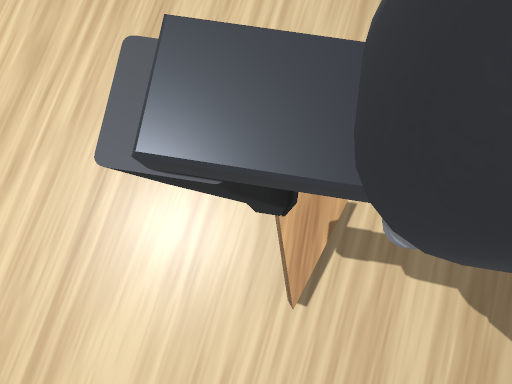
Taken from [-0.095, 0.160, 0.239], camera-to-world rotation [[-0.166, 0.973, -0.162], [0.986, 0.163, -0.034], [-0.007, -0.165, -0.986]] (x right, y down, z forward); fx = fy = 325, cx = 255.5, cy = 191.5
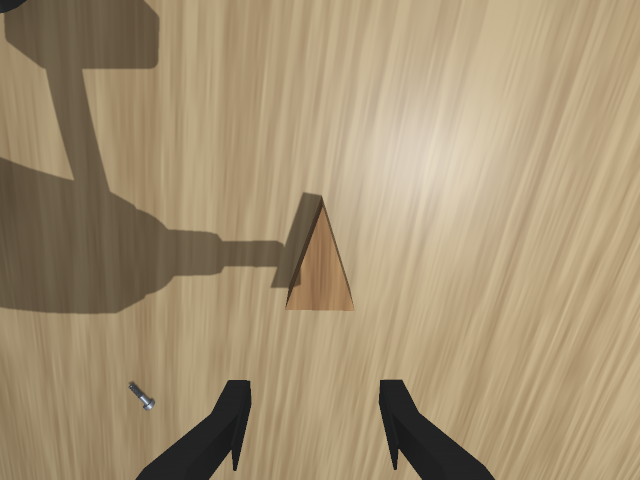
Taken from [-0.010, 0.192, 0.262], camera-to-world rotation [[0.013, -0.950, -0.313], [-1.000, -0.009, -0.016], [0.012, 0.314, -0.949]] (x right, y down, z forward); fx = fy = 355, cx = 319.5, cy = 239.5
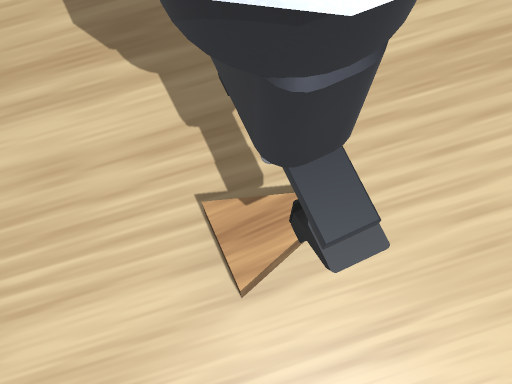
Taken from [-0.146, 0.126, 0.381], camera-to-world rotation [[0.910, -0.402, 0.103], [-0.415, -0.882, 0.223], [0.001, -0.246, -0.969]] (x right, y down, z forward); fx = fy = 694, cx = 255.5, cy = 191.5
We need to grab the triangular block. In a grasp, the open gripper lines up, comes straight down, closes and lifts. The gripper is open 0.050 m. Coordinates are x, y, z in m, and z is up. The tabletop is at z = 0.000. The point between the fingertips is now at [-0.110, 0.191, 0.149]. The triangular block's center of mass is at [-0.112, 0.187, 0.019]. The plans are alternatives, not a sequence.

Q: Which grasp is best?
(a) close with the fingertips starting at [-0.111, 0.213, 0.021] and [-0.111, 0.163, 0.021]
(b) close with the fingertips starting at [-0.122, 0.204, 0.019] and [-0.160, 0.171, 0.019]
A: (a)

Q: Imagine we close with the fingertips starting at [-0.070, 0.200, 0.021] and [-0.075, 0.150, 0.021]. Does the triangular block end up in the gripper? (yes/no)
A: yes

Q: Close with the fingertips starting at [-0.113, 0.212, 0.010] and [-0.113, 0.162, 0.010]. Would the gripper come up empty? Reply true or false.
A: false

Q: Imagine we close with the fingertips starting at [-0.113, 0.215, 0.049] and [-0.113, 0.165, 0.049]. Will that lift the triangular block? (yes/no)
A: no

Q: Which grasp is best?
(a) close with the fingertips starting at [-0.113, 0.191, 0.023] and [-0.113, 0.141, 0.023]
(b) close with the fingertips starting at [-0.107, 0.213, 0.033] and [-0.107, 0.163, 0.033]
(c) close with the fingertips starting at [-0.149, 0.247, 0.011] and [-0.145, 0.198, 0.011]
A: (b)

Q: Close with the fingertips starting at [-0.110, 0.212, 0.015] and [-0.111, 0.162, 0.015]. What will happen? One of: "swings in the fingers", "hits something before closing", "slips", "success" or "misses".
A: success
